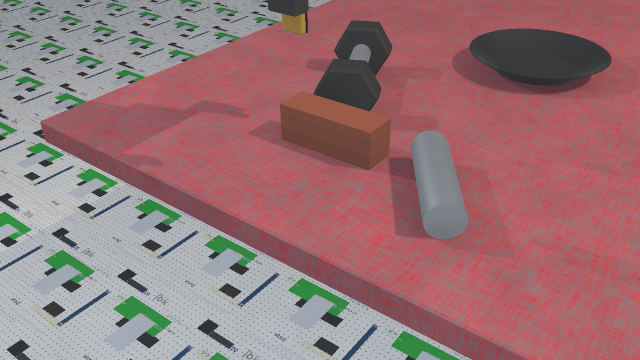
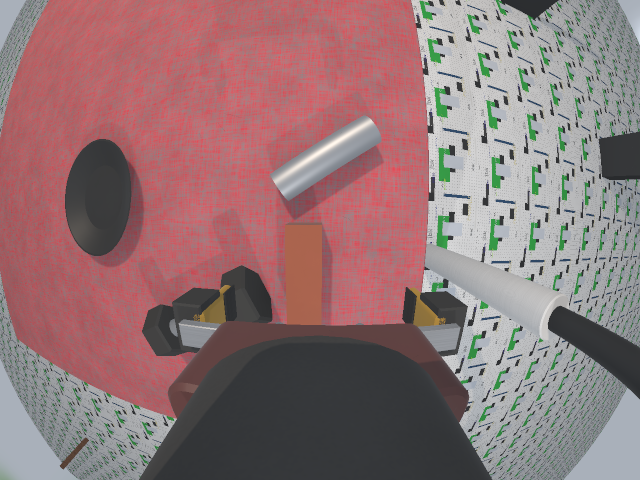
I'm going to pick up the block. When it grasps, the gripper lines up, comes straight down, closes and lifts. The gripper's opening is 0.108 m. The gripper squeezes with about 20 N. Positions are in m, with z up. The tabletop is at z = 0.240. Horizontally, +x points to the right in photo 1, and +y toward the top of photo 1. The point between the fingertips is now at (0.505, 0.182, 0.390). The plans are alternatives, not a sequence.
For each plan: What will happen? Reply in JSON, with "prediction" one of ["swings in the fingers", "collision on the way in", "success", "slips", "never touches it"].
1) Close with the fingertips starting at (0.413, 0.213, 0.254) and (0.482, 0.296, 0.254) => {"prediction": "collision on the way in"}
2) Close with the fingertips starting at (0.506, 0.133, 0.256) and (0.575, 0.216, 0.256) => {"prediction": "success"}
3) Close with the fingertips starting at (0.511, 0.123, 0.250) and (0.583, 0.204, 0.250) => {"prediction": "success"}
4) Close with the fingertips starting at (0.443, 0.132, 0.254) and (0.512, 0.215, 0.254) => {"prediction": "collision on the way in"}
